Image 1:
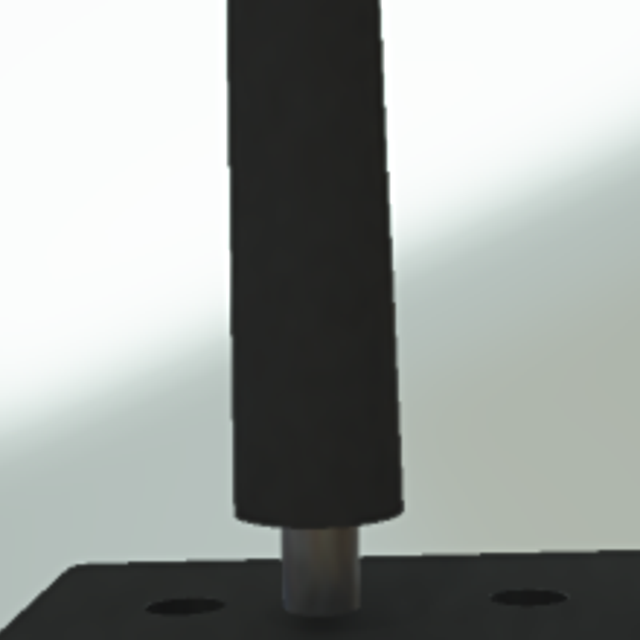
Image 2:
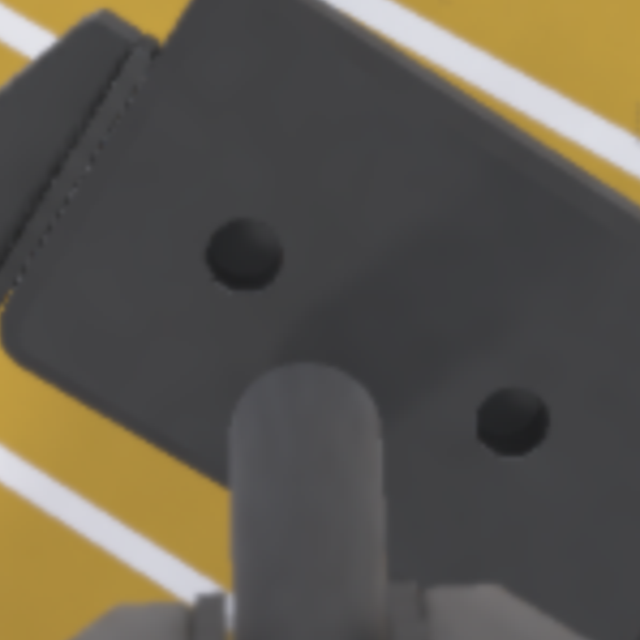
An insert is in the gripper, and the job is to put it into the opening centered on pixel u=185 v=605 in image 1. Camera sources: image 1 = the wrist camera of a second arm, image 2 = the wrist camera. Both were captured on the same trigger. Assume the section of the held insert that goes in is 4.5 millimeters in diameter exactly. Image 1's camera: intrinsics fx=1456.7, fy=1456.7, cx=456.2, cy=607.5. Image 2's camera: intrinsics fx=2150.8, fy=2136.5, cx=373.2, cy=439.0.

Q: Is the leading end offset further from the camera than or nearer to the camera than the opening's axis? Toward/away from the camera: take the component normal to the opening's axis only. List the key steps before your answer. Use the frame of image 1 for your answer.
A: Leading end at [322, 607], opening at [185, 605]
Gap along the axis ≈ 1.1 mm
Pushed straight in, it lands at [322, 626]
Its miss has a component of 27.6 px nearer to the camera
Scale that way ≈ 3.77 px/mm
Offset = 27.6 / 3.77 = 7.3 mm
Answer: Nearer

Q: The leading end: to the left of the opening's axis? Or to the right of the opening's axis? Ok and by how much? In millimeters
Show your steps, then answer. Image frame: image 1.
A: Leading end at [322, 607], opening at [185, 605]
Gap along the axis ≈ 1.1 mm
Pushed straight in, it lands at [322, 626]
Its miss has a component of 135.9 px to the right
Scale that way ≈ 16.68 px/mm
Offset = 135.9 / 16.68 = 8.1 mm
Answer: 8.1 mm right

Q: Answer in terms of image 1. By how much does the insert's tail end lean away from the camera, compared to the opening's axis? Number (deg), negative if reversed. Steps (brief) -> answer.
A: Leading end at [322, 607]
30 mm back along its center line: [305, 60]
If it were straight, that would be at [301, 62]
The difference has a component of 2.9 px nearer to the camera
At about 2.74 px/mm, that's 2.9 / 2.74 = 1.1 mm
Its tail end leans asin(1.1 / 30) = 2° that way, so its leading end points further from the camera
Answer: -2
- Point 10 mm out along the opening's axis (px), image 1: [175, 445]
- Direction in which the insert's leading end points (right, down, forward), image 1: [0.01, 0.97, 0.26]
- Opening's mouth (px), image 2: [244, 256]
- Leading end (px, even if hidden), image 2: [305, 408]
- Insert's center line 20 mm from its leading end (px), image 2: [307, 510]
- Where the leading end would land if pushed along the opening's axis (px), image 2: [304, 404]

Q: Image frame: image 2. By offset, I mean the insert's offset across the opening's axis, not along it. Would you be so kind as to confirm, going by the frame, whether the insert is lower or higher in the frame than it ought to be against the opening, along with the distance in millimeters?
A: Lower, 10.2 mm

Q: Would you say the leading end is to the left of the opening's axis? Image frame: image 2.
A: No

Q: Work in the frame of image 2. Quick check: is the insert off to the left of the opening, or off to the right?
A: It's off to the right.

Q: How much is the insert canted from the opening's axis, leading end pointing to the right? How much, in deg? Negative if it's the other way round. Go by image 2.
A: 1
